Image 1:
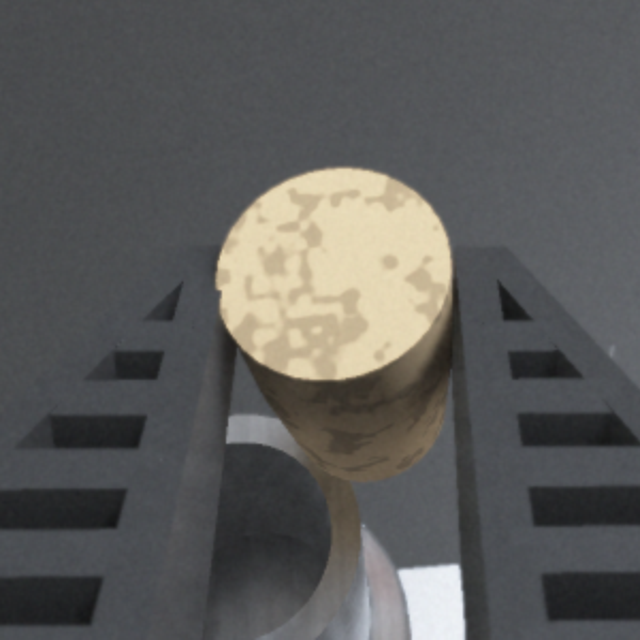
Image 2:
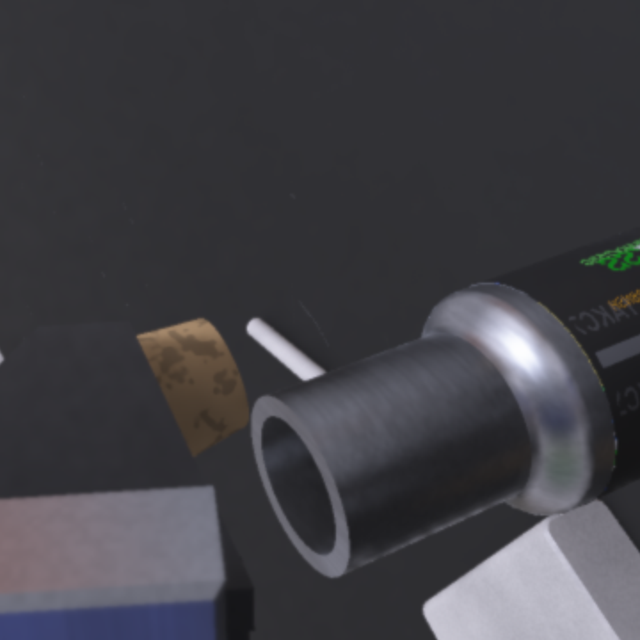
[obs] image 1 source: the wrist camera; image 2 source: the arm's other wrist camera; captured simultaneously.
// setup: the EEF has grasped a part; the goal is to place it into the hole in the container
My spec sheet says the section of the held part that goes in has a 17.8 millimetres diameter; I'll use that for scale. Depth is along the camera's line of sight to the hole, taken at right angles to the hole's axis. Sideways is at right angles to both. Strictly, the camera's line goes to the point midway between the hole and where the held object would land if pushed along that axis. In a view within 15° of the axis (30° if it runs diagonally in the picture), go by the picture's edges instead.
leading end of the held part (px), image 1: (368, 403)
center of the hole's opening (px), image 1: (234, 537)
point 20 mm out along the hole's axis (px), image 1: (206, 455)
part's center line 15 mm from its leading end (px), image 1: (349, 332)
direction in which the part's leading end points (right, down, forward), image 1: [0.07, 0.65, 0.76]
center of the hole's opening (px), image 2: (296, 484)
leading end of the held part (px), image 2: (220, 372)
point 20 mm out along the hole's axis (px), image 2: (153, 543)
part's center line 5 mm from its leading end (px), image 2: (186, 387)
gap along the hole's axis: 4.6 mm
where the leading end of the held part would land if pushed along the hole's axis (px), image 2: (252, 361)
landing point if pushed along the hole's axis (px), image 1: (369, 423)
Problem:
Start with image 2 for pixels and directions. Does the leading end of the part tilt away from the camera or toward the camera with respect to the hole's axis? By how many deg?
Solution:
toward, 3.3°
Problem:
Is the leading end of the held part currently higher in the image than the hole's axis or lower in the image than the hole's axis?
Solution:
higher
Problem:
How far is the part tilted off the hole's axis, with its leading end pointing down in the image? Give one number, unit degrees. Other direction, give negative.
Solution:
-2.8
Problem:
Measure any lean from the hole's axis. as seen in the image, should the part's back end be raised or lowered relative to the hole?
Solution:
it should be raised.
